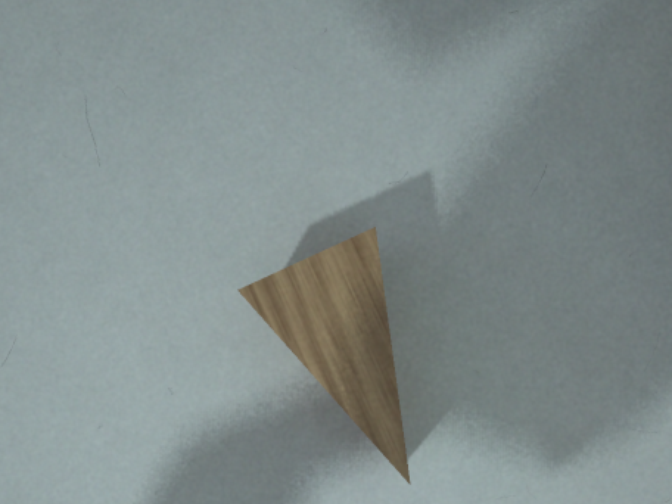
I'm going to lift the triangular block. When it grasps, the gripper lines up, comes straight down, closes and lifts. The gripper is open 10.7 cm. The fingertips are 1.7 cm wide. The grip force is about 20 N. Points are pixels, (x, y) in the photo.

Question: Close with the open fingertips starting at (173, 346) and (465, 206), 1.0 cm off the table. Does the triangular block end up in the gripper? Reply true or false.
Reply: true
